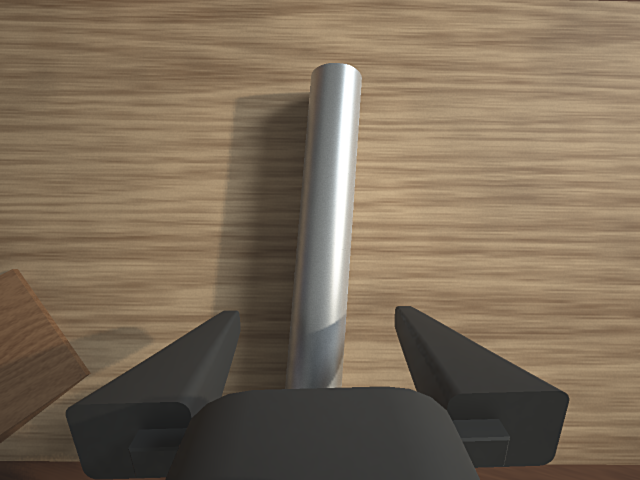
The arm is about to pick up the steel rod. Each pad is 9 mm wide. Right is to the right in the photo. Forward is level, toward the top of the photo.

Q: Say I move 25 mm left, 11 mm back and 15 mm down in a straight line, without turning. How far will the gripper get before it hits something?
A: About 23 mm
